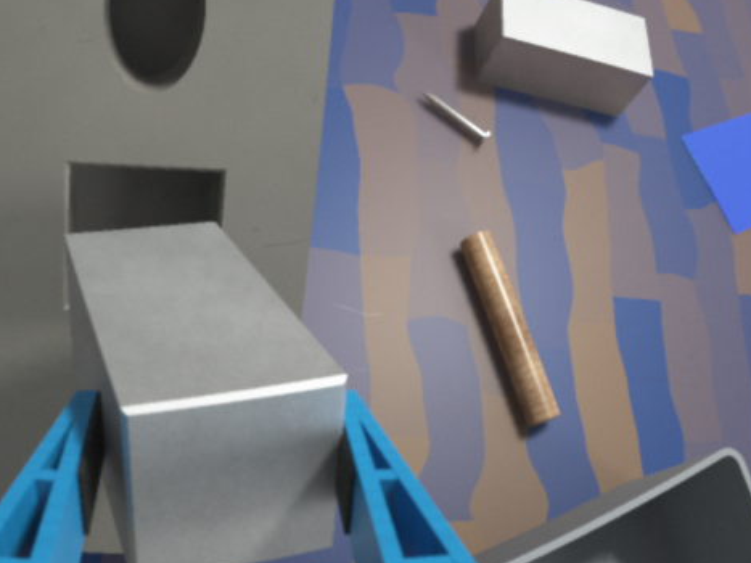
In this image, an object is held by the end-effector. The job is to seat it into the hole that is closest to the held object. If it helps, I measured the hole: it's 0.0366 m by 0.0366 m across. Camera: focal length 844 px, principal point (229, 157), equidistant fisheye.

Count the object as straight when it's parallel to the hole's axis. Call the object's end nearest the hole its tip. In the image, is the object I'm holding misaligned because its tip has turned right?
No
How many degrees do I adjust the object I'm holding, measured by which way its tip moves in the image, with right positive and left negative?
11°
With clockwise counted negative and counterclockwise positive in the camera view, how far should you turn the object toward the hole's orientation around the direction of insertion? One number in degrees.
-4°
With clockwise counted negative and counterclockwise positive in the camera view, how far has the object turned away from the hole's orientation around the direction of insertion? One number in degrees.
+4°
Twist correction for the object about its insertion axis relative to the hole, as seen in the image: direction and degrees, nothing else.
clockwise 4°
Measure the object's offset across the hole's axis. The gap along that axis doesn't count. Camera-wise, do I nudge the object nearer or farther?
nearer
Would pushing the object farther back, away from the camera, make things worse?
Yes
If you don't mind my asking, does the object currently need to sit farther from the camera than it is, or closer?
closer
